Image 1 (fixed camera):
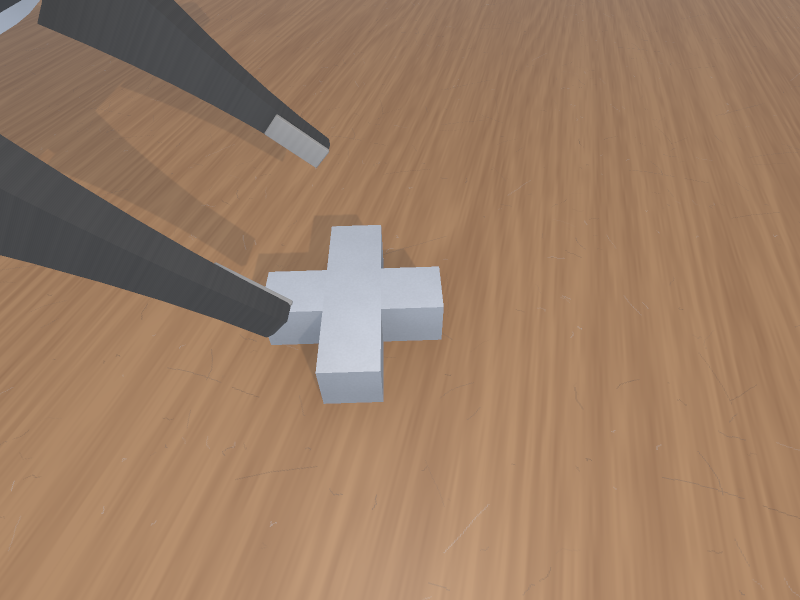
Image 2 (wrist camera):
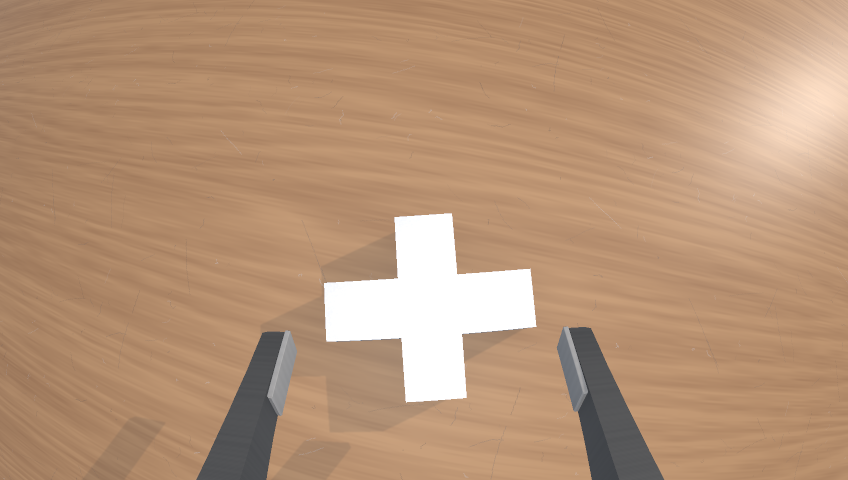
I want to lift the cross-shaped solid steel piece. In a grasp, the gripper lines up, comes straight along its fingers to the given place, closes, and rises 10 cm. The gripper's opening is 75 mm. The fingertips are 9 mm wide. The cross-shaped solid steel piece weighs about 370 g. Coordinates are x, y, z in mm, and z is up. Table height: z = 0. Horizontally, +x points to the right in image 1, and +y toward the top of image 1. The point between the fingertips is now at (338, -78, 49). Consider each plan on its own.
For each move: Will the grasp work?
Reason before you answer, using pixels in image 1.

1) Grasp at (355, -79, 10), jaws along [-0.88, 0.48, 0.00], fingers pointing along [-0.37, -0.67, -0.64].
Open fingertips: (289, 272) and (455, 339)
Their height above the table: 10 mm
Way in: clear.
The fingers overlap it by 20 mm from their tips.
Width at the pads: 57 mm
Once gripped, the pads press on it about 20° from head-on.
Weight: about 370 g
Center of mass: (355, 305)
The pads can hold that.
Answer: Yes

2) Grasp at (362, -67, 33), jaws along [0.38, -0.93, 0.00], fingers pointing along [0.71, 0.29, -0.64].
Open fingertips: (351, 184) and (426, 309)
Their height above the table: 33 mm
Way in: clear.
Between the pads: nothing. They close 14 mm to the side of it.
Answer: No

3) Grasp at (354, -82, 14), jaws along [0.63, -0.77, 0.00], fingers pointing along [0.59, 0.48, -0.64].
Open fingertips: (310, 251) and (429, 365)
Their height above the table: 14 mm
Way in: clear.
The fingers overlap it by 13 mm from their tips.
They meet a corner or a slope.
That's too steep for friction to hold.
Answer: No

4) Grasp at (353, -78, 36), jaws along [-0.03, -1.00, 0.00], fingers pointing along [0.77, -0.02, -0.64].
Open fingertips: (345, 338) and (365, 188)
Their height above the table: 36 mm
Way in: clear.
Between the pads: nothing. They close 18 mm to the side of it.
Answer: No

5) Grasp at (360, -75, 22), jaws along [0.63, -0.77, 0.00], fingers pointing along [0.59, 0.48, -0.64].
Open fingertips: (323, 227) and (447, 336)
Their height above the table: 22 mm
Way in: clear.
The fingers overlap it by 1 mm from their tips.
They meet a corner or a slope.
That's too steep for friction to hold.
Answer: No
